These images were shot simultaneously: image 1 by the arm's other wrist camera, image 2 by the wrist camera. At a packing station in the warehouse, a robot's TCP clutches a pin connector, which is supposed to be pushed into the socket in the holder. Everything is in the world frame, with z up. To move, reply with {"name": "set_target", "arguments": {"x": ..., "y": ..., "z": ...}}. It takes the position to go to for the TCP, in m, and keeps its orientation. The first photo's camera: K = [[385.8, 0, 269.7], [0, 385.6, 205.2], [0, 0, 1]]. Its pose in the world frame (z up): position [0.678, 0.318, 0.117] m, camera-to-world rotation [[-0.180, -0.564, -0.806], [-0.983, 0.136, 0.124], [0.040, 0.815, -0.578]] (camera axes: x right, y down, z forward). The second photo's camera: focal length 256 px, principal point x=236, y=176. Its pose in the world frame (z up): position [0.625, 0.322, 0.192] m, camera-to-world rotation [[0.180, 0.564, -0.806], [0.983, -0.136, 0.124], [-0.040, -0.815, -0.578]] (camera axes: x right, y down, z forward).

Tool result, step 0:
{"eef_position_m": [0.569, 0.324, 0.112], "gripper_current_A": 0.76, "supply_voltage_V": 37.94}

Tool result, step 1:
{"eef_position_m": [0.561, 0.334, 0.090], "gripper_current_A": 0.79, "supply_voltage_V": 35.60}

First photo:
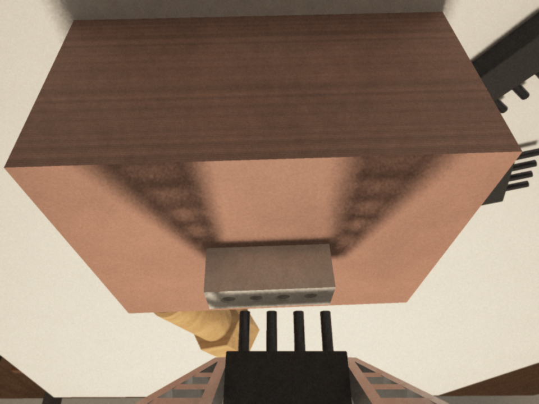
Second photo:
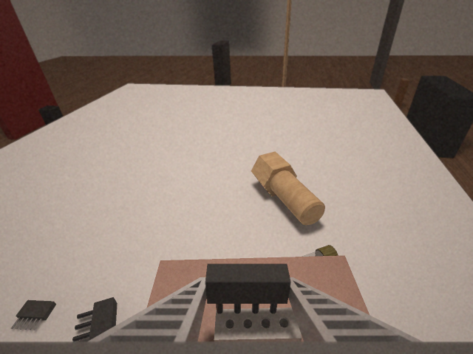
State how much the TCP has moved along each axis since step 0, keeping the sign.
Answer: [-0.008, 0.010, -0.022]
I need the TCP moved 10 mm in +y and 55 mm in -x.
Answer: {"name": "set_target", "arguments": {"x": 0.506, "y": 0.344, "z": 0.090}}
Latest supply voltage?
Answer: 35.60 V
